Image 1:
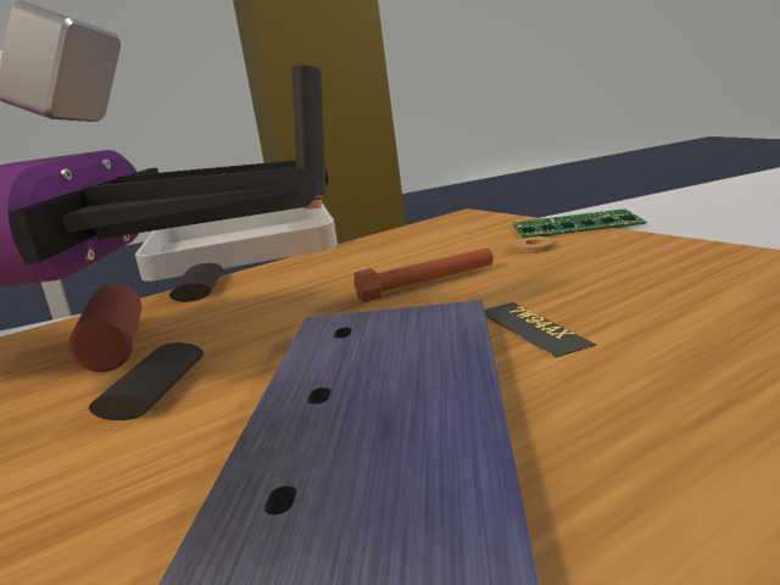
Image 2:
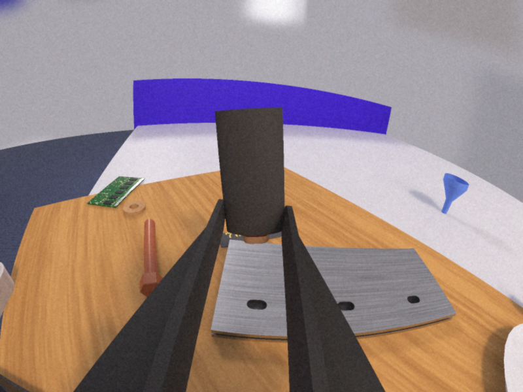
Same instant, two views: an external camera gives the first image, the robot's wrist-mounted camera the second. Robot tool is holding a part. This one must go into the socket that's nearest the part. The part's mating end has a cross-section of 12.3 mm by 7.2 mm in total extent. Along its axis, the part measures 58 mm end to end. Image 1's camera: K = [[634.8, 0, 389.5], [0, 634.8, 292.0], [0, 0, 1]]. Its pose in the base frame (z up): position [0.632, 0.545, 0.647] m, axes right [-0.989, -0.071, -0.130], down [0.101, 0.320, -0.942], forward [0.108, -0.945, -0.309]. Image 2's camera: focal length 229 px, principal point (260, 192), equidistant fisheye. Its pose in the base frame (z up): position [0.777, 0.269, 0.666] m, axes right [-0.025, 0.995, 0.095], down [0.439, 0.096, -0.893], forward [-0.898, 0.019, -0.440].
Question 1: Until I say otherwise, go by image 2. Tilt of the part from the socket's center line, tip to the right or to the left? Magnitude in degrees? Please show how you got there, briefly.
Tip at (256, 239)
50 mm back along its center line: (249, 129)
If it were straight, that would be at (267, 131)
The difference has a component of 19.3 px to the left
At about 2.62 px/mm, that's 19.3 / 2.62 = 7.4 mm
Its top leans asin(7.4 / 50) = 9° that way, so its tip points to the right
=> Right, 9°

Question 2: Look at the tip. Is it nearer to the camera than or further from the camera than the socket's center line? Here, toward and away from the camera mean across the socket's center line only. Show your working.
Image 2: tip at (256, 239), socket at (256, 304)
Image 1: tip at (312, 208), socket at (342, 332)
Let g be the gap along the axis, d the offset away from image 2's camera, and s the offset to the right in image 2
s ≈ -4.8 mm
In image 2 it looks 29.5 mm out along the axis: 0.59 g + 0.81 d + 0.02 s = 29.5
In image 1 it looks 56.4 mm out along the axis: 0.93 g - 0.09 d - 0.35 s = 56.4
Solving: g = 58.3 mm, d = -5.9 mm
=> Nearer

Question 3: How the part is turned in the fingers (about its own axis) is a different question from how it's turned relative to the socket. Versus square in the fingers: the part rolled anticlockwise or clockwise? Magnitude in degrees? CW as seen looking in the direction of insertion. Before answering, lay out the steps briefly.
Across its tip, its midline runs from (243, 240) to (268, 239)
Square in the fingers, that would run from (243, 240) to (268, 239)
So it's rolled about 0°
=> 0°

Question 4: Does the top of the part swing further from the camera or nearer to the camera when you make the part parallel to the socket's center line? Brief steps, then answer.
If it were straight, the part would be seen about 52° from end-on
It's seen about 58° from end-on
Its top leans 58 - 52 = 6° further from the camera, so its tip points nearer to the camera
=> Nearer

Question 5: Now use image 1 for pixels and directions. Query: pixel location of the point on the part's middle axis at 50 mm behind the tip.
(307, 90)

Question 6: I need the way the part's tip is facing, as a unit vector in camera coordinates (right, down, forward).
[0.02, 0.98, 0.18]

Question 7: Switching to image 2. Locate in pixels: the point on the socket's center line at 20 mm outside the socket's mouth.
(259, 285)

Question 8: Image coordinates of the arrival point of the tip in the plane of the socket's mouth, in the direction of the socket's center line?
(248, 310)

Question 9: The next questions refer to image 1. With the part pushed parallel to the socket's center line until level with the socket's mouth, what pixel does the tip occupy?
(333, 329)
